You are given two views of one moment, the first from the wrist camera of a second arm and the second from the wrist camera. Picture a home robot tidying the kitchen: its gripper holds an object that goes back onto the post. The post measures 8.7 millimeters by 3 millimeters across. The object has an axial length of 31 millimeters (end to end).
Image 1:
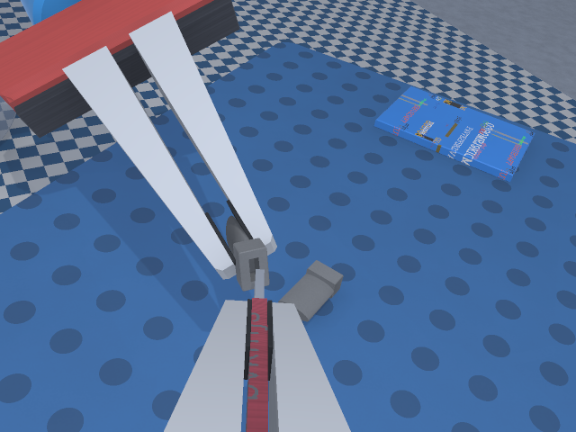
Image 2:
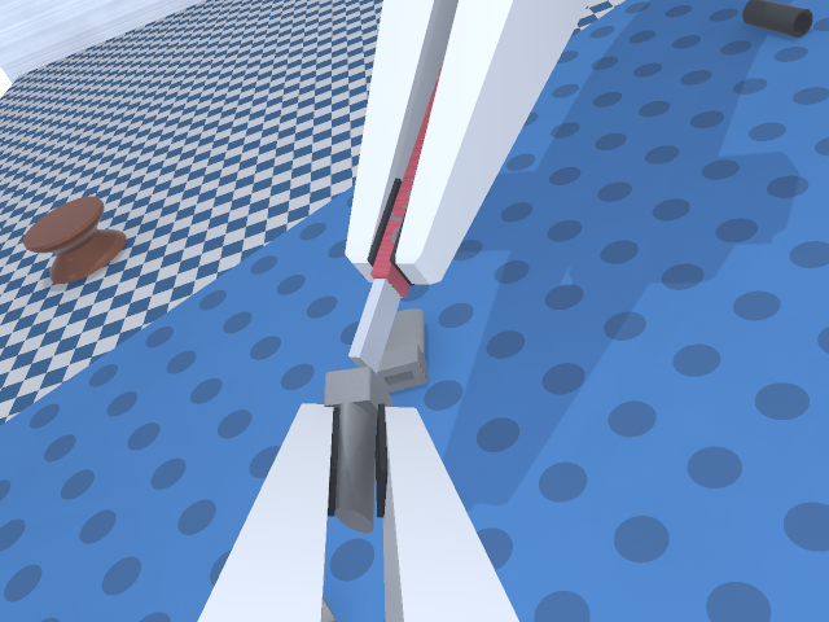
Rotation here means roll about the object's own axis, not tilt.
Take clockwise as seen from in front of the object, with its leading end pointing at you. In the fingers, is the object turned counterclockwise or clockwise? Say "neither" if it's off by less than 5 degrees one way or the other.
clockwise
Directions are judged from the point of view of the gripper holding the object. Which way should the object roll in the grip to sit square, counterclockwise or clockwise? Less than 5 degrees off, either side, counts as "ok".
clockwise
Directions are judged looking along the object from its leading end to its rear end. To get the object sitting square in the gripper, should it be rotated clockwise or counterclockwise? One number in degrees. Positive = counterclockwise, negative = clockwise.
+21
